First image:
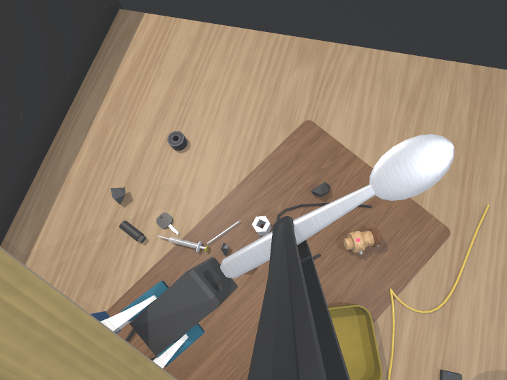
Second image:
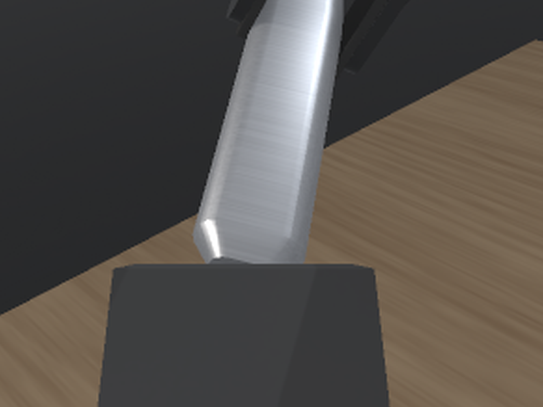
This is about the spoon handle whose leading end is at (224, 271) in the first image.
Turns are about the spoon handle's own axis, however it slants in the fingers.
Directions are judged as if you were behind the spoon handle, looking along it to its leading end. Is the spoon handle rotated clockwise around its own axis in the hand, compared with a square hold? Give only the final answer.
Yes
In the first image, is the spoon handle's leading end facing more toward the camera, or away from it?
Away
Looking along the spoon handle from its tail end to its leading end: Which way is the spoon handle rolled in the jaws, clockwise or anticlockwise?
Clockwise
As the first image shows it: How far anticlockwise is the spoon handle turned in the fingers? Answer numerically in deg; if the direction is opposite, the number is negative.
-14.0
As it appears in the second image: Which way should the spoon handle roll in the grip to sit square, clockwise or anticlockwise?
Clockwise
